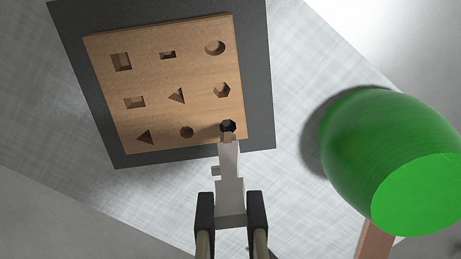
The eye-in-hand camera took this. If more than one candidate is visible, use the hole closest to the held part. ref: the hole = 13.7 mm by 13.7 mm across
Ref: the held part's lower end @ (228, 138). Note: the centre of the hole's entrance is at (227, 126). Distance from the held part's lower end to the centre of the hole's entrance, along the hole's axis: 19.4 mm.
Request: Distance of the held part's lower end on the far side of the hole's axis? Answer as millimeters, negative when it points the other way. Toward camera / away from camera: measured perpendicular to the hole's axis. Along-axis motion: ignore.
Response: -0.2
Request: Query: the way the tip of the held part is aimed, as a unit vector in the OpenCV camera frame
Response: [-0.02, -0.46, 0.89]
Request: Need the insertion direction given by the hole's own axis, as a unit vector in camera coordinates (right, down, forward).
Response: [-0.02, -0.47, 0.88]
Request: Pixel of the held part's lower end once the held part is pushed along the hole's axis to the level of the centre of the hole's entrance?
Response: (228, 126)
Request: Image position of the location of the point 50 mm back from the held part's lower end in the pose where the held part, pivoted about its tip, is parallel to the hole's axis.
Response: (229, 178)
